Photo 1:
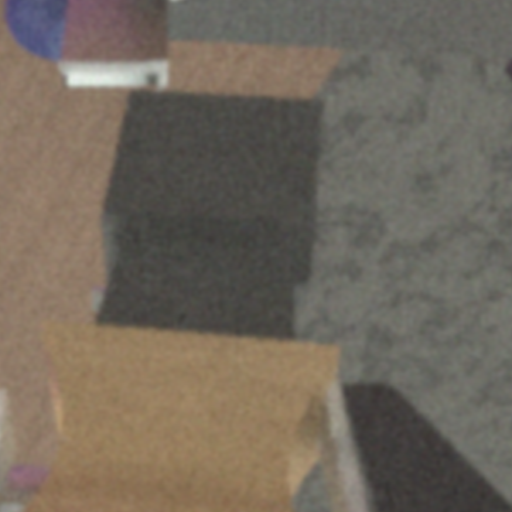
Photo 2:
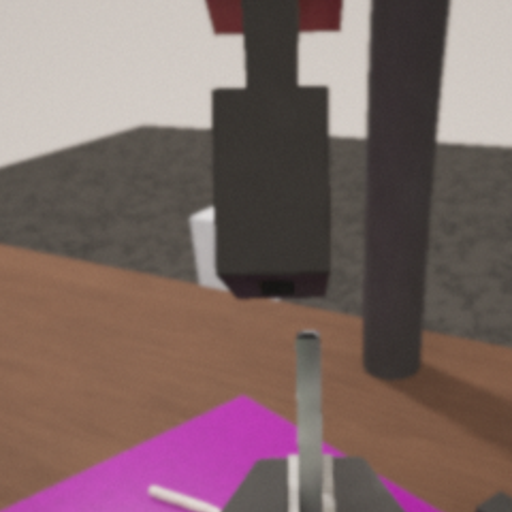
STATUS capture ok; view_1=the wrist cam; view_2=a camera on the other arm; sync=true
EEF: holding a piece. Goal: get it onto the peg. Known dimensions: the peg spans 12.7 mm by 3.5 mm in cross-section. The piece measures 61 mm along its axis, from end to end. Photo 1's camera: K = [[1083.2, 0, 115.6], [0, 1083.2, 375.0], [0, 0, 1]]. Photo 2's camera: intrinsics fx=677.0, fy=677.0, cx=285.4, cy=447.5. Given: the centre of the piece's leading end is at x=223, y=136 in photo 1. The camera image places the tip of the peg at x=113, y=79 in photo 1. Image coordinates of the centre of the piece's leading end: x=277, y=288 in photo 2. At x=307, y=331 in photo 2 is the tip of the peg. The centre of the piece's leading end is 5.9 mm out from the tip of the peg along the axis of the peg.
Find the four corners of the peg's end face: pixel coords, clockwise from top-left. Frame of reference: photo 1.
x=60, y=68, x=165, y=67, x=165, y=89, x=62, y=90

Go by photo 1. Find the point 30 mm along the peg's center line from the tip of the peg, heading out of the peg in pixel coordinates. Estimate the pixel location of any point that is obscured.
x=96, y=265

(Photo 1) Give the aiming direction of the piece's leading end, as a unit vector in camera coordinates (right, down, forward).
[0.15, -0.79, 0.59]

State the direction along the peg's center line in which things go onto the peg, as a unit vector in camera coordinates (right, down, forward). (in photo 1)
[0.06, -0.80, 0.59]

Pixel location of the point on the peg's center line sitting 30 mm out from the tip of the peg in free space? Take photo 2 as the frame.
x=303, y=114

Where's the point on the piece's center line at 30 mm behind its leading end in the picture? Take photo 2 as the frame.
x=273, y=41

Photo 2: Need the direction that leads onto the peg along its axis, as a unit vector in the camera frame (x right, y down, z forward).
[0.03, 0.98, 0.19]

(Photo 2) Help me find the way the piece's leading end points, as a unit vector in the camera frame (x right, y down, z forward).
[0.01, 1.00, 0.10]

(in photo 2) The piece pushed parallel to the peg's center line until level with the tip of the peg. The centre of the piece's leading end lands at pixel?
x=278, y=335

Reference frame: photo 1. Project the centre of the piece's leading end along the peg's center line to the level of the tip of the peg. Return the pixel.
x=223, y=104

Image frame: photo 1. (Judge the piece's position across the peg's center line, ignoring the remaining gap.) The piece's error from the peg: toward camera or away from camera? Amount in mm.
Away from camera, 3.2 mm.

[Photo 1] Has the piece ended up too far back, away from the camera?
Yes

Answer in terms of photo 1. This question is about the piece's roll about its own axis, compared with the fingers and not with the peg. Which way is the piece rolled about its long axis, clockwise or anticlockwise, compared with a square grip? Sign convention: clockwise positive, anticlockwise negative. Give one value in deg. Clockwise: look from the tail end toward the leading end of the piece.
0

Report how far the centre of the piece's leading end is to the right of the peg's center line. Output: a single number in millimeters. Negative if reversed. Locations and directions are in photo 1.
13.4

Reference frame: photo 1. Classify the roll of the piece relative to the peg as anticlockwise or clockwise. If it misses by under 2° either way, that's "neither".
neither

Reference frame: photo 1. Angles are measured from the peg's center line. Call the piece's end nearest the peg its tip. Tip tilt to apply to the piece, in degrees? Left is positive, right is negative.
+5°

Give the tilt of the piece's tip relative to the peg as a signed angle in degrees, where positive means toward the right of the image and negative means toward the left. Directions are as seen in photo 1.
+5°
